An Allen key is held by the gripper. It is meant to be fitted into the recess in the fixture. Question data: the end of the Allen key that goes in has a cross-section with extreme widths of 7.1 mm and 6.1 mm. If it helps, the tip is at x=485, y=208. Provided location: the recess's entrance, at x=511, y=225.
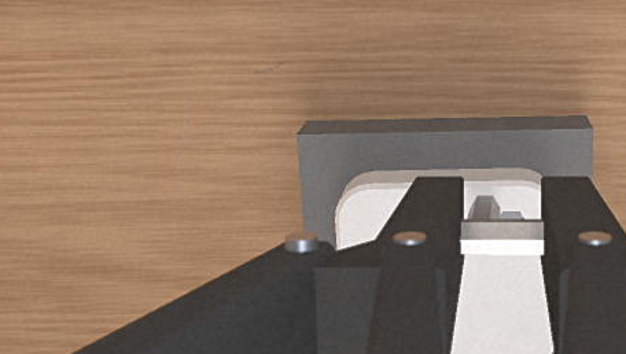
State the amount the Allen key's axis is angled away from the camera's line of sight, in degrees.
9 degrees
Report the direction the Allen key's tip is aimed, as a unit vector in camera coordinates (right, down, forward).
[0.01, -0.08, 1.00]
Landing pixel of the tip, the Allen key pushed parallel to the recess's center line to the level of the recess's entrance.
x=485, y=205
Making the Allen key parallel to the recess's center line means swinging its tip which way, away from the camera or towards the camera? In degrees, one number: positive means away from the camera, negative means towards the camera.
-11
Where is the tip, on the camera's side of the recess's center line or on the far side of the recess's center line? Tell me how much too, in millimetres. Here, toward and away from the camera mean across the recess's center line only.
camera's side, 5.4 mm
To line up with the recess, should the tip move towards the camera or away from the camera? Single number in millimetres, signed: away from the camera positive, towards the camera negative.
+5.4
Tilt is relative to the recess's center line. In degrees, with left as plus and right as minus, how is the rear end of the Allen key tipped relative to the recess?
+2°
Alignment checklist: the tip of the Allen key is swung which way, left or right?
right
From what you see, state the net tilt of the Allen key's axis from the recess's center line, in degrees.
11 degrees
